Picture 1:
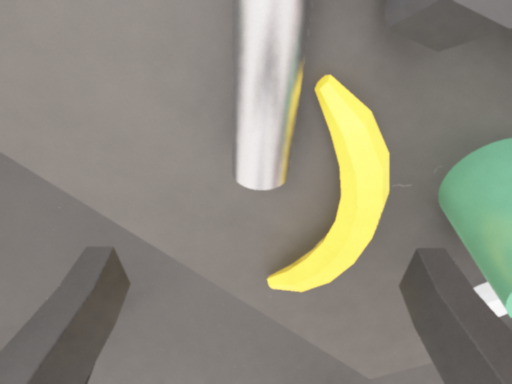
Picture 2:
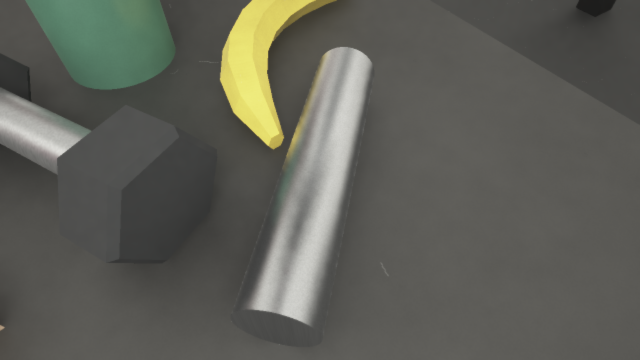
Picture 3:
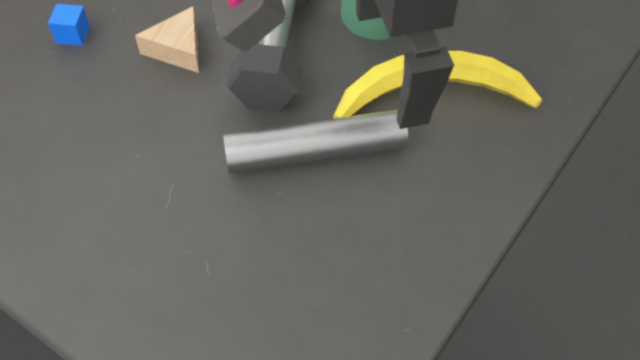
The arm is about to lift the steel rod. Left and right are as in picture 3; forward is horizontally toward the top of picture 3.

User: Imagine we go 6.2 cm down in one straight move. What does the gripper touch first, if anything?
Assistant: Nothing
